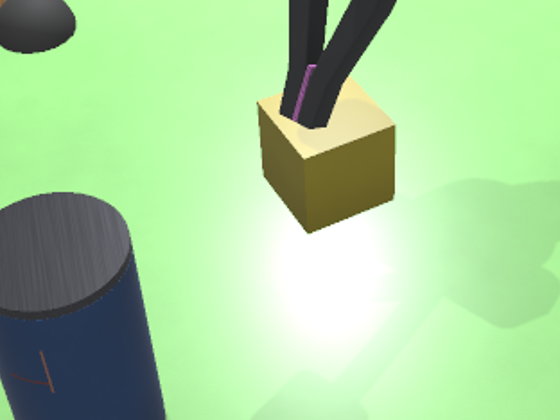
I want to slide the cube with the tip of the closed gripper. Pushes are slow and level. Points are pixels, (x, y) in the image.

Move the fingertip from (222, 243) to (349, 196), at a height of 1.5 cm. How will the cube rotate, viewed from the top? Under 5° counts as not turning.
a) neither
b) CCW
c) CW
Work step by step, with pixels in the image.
In the image, it goes mostly right.
The center of mass is at (326, 151). Projected to the push's height, it's at (327, 168).
The push's line passes below the center of mass.
Pushing right, below the center of mass, turns it counterclockwise.
Answer: b
